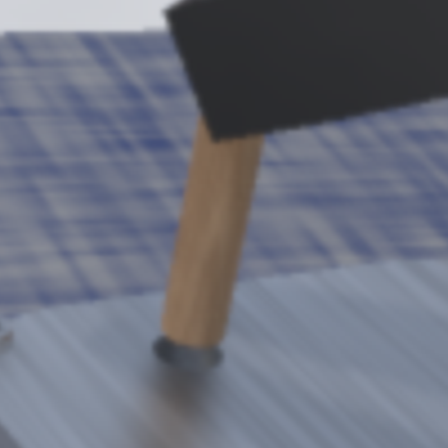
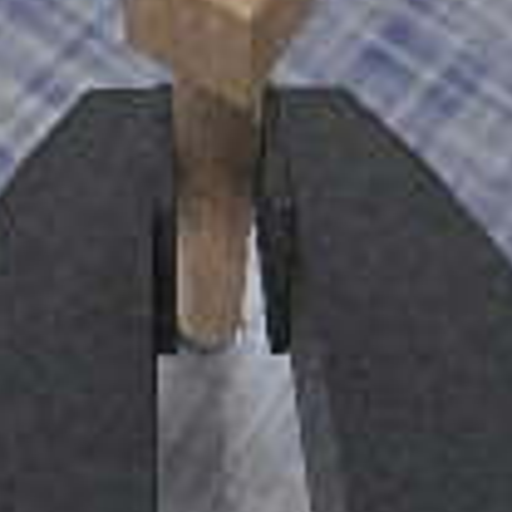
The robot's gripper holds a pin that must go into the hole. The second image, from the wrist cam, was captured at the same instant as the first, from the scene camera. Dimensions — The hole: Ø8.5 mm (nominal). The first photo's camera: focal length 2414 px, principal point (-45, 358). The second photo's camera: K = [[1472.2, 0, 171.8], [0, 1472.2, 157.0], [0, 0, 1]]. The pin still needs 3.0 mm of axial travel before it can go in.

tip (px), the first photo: (192, 330)
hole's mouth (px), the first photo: (188, 351)
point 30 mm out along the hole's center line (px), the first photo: (232, 121)
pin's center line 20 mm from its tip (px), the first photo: (221, 177)
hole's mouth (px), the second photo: (209, 322)
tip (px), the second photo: (209, 313)
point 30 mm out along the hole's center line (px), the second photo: (213, 210)
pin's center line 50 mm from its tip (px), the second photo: (218, 94)
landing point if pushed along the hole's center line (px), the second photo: (209, 322)
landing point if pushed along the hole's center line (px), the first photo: (188, 351)
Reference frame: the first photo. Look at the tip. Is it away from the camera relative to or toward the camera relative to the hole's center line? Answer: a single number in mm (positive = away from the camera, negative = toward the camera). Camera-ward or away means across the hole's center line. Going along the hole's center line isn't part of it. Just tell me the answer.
0.0
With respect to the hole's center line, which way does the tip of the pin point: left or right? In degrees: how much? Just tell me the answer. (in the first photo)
0.0 deg
